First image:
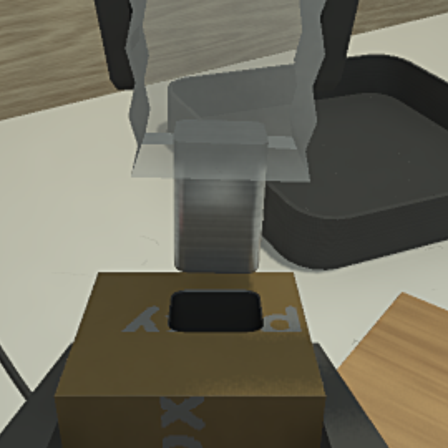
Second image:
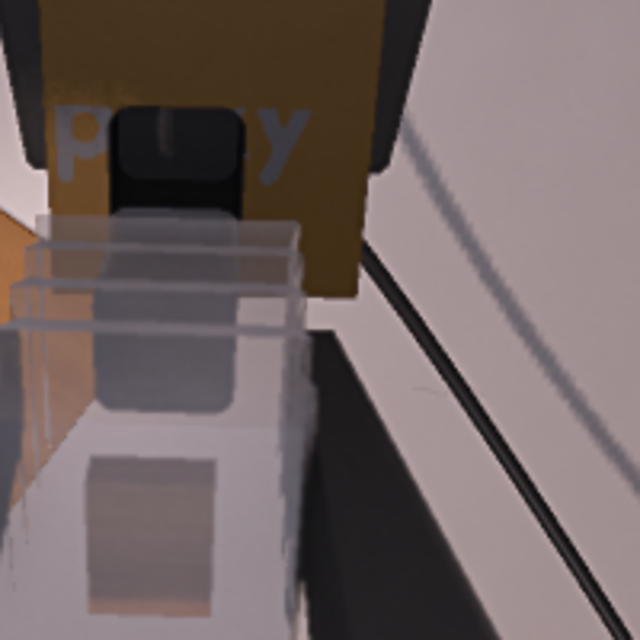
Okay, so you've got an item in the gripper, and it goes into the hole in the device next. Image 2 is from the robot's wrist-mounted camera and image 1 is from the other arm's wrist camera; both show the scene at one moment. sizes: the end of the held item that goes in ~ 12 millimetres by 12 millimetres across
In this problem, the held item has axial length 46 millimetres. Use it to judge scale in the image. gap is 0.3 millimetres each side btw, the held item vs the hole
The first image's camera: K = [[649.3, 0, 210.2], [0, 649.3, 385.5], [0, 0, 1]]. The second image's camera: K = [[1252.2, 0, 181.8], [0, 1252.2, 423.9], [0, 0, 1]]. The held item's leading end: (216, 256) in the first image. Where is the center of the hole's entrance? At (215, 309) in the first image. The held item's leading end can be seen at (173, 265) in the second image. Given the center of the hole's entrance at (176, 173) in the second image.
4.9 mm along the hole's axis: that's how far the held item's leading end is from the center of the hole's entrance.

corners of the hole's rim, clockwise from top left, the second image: (109, 108), (244, 110), (239, 235), (111, 233)
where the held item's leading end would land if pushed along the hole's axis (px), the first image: (216, 287)
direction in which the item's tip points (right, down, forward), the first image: [-0.03, 0.82, 0.57]
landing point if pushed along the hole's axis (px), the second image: (174, 244)
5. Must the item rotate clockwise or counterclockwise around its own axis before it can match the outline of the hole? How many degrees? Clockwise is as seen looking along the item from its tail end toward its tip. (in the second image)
0°
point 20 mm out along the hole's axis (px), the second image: (172, 262)
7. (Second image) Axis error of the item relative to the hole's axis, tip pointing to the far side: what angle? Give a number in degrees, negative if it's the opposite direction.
1
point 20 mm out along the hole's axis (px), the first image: (216, 164)
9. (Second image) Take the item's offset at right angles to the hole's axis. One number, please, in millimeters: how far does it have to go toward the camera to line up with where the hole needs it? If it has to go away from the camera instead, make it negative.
+7.4 mm
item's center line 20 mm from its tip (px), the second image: (162, 365)
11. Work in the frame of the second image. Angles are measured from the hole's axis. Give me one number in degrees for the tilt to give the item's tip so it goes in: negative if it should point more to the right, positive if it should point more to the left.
+2°
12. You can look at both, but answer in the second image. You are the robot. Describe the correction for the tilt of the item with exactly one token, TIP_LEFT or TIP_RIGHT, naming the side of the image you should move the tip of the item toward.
TIP_LEFT
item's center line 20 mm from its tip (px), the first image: (221, 111)
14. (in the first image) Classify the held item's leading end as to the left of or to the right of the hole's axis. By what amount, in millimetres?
0.0 mm
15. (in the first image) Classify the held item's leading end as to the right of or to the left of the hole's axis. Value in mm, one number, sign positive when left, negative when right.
0.0
